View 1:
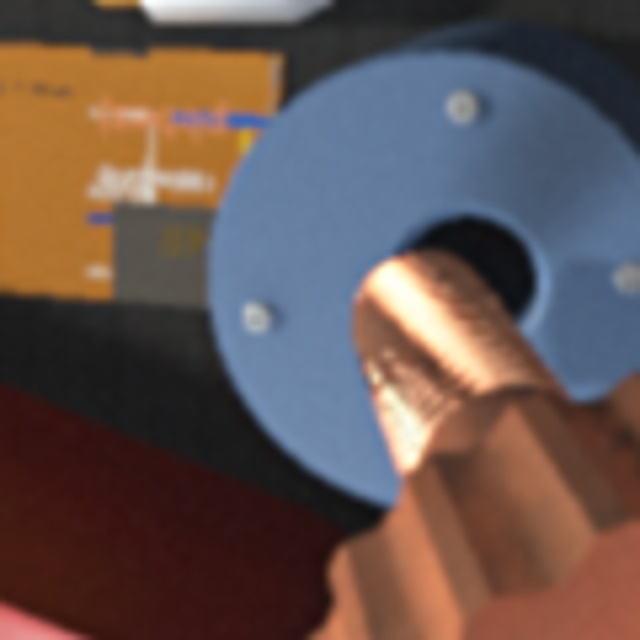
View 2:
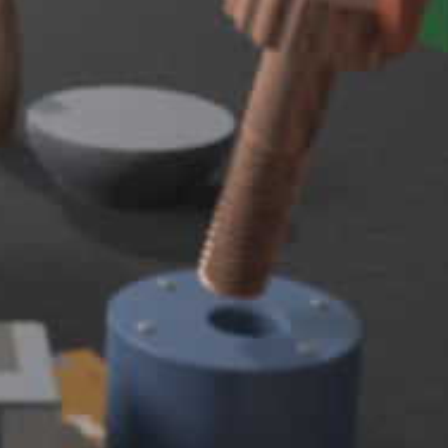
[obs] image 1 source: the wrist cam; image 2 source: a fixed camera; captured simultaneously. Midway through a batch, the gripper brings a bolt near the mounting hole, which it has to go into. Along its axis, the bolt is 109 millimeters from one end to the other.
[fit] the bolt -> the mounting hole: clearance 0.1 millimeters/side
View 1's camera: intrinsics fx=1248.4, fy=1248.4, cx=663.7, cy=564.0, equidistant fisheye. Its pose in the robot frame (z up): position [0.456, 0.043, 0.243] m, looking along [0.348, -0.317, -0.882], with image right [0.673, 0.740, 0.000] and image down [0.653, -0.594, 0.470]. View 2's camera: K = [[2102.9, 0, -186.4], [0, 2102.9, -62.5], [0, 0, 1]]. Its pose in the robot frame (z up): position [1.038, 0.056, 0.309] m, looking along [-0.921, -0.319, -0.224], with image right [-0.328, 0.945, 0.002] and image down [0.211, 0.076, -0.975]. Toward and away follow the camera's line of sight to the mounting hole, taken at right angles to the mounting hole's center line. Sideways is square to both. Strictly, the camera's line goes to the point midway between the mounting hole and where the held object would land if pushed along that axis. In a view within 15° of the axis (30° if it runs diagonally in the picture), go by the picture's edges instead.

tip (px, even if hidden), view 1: (420, 318)
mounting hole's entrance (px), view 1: (468, 284)
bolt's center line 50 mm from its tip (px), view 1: (500, 463)
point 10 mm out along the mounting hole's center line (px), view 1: (457, 303)
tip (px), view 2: (232, 280)
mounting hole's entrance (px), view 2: (247, 321)
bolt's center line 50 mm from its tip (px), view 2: (276, 140)
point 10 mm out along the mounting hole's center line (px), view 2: (249, 288)
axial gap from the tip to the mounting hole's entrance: 1.07 cm
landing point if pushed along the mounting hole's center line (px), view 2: (230, 315)
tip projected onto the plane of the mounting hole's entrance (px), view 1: (433, 296)

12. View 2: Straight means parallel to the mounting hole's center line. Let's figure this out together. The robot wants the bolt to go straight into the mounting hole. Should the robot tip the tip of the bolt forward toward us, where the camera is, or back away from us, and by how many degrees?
Forward toward us, 16.2 degrees.

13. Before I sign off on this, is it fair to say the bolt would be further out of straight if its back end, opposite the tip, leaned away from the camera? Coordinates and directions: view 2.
No

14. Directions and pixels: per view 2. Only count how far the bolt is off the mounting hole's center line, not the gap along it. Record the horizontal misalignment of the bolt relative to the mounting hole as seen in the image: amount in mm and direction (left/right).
4.7 mm left

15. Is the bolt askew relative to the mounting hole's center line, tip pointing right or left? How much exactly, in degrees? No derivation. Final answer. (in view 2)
left, 11.4°

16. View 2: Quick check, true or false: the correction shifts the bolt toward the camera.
True

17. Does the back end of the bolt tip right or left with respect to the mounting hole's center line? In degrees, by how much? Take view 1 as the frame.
right, 17.4°

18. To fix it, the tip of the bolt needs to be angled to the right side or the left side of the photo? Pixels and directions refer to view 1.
It needs to be angled to the right side.
